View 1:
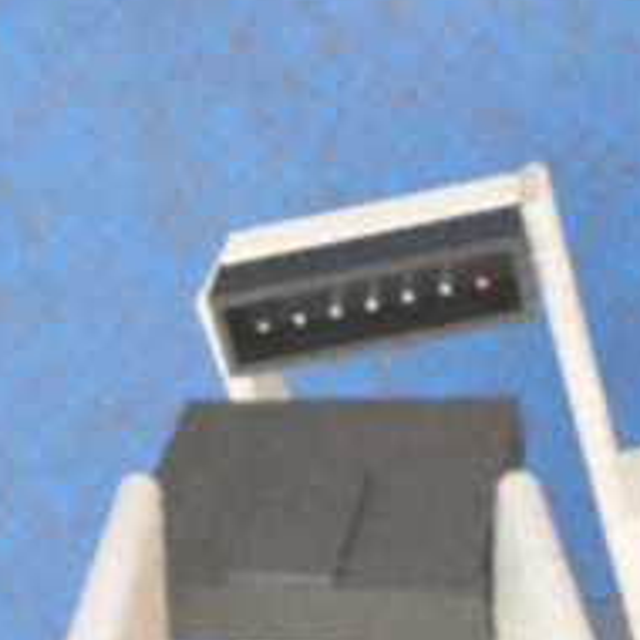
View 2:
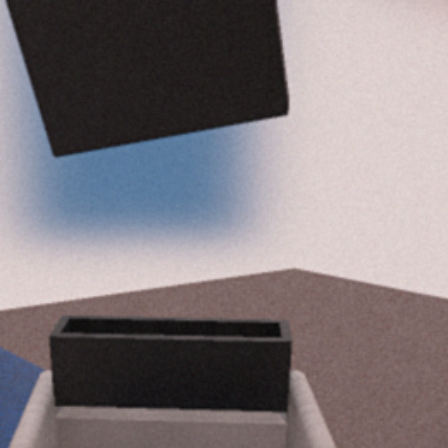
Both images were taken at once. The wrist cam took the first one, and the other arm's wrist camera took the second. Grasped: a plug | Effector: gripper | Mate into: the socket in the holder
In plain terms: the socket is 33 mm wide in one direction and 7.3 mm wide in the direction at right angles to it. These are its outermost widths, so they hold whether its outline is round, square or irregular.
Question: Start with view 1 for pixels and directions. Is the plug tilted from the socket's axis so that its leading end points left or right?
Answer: Right
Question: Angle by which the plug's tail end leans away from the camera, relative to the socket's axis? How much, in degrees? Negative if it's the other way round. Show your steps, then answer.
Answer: If it were straight, the plug would be seen about 26° from end-on
It's seen about 41° from end-on
Its tail end leans 41 - 26 = 15° away from the camera, so its leading end points towards the camera
Final answer: 15
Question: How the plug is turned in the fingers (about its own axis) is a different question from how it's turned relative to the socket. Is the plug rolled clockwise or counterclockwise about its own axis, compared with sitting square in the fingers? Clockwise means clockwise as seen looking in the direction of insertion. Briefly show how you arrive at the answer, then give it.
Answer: Across its leading end, its midline runs from (196, 424) to (522, 422)
Square in the fingers, that would run from (191, 400) to (523, 447)
So it's rolled about 11° counterclockwise
Final answer: Counterclockwise
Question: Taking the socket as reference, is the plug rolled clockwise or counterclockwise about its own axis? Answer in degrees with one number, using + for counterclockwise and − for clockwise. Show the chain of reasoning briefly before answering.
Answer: Across its leading end, its midline runs from (196, 424) to (522, 422)
Matched to the socket, that would run from (200, 435) to (520, 410)
So it's rolled about 5° clockwise
Final answer: -5
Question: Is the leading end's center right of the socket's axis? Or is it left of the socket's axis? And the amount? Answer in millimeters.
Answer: 0.0 mm
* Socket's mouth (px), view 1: (371, 309)
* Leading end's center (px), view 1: (354, 423)
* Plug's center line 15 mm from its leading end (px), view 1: (318, 530)
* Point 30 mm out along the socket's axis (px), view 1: (354, 429)
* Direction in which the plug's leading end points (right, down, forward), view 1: [0.22, -0.68, 0.70]
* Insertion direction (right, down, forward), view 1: [0.07, -0.50, 0.86]
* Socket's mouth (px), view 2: (171, 327)
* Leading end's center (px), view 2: (170, 130)
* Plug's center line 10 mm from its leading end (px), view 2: (153, 53)
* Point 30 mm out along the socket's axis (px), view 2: (171, 117)
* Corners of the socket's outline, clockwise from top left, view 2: (69, 317), (279, 322), (282, 338), (59, 333)
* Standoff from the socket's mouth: 28.4 mm
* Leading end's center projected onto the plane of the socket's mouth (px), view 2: (171, 328)
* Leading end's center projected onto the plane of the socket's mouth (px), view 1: (370, 311)
